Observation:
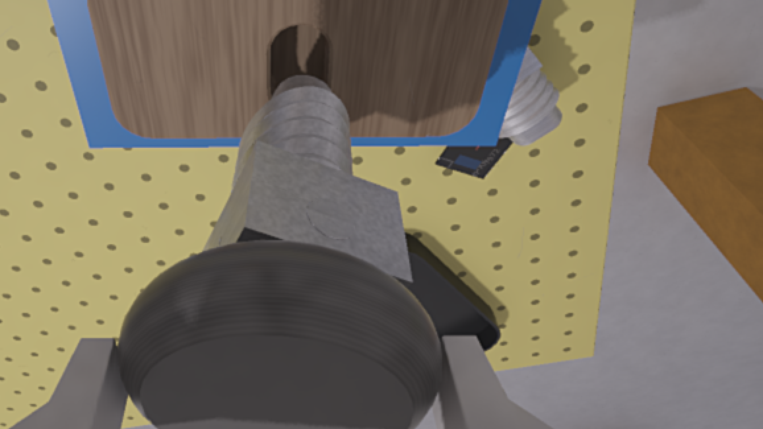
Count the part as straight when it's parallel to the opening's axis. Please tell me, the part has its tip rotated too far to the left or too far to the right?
Too far to the right.
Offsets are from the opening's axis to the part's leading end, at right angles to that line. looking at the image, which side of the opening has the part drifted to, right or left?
left
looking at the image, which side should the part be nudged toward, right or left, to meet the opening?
right
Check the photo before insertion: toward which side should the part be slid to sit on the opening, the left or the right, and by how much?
The right, 2.3 mm
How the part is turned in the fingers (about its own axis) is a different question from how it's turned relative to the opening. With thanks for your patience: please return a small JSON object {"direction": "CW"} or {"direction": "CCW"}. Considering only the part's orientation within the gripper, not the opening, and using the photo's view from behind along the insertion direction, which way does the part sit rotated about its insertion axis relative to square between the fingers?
{"direction": "CW"}
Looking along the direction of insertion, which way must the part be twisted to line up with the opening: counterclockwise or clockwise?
counterclockwise
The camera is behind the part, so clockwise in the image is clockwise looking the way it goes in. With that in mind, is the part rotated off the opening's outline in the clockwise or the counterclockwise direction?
It's rotated off in the clockwise direction.
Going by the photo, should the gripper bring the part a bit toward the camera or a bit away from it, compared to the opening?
A bit toward the camera, 8.0 mm.
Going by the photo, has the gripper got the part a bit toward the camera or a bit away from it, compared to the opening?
A bit away from the camera, 8.0 mm.
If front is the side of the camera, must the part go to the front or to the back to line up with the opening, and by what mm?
To the front, 8.0 mm.
